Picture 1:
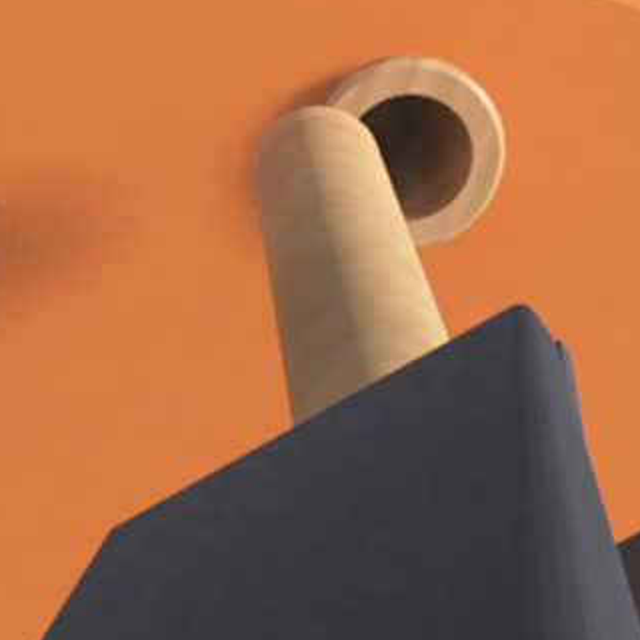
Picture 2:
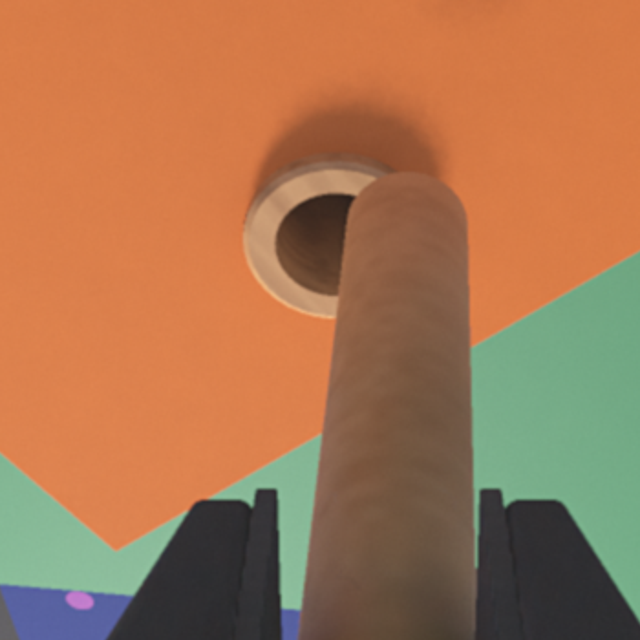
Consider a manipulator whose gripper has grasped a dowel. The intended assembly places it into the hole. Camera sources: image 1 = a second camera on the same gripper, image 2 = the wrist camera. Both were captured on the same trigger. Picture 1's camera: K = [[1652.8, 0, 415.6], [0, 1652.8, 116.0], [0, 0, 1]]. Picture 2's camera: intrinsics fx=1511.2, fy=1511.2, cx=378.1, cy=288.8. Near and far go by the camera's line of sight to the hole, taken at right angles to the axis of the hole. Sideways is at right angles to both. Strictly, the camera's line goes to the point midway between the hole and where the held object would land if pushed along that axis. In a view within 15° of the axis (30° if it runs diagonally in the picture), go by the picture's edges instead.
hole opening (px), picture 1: (408, 158)
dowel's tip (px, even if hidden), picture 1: (314, 161)
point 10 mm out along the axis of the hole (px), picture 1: (441, 209)
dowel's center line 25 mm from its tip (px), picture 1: (367, 363)
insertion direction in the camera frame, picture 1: [-0.19, -0.26, 0.95]
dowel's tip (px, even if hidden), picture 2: (407, 219)
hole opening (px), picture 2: (337, 245)
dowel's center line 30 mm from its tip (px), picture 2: (392, 541)
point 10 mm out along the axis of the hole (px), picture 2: (333, 338)
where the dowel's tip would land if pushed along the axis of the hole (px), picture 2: (406, 186)
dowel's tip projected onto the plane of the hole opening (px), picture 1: (305, 143)
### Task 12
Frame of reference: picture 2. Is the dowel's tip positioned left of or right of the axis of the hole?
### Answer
right
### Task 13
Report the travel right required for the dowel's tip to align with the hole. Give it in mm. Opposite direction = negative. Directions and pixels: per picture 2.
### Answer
-4.5
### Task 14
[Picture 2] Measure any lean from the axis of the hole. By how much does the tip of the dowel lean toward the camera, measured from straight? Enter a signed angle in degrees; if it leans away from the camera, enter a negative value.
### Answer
-4°
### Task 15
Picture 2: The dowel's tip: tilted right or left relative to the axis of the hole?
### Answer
right
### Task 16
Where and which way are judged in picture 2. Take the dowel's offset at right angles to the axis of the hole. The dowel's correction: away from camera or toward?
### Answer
Away from the camera.
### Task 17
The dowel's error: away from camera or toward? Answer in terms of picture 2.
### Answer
Toward the camera.
